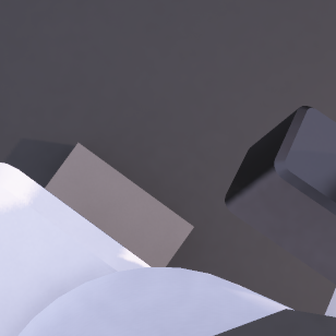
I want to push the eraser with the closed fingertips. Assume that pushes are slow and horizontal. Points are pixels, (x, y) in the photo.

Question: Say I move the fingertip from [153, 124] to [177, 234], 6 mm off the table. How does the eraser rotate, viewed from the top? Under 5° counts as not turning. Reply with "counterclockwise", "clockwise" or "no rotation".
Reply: clockwise
